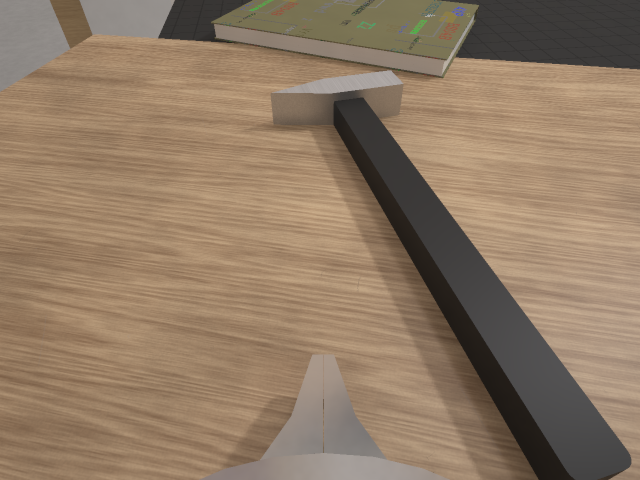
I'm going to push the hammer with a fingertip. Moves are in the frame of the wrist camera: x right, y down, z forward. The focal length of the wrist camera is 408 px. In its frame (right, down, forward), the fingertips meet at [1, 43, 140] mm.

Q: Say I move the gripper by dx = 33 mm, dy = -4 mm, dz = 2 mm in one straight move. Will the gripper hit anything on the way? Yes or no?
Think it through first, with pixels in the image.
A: Path of the gripper's tip: [323, 365] to [416, 352]
Height above the table: 11 mm to 12 mm
Nothing is in the way.
Answer: No

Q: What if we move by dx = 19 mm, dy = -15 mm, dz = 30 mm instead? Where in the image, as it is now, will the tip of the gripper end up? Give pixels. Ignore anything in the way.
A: [367, 308]

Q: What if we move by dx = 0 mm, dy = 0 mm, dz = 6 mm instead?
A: [323, 360]
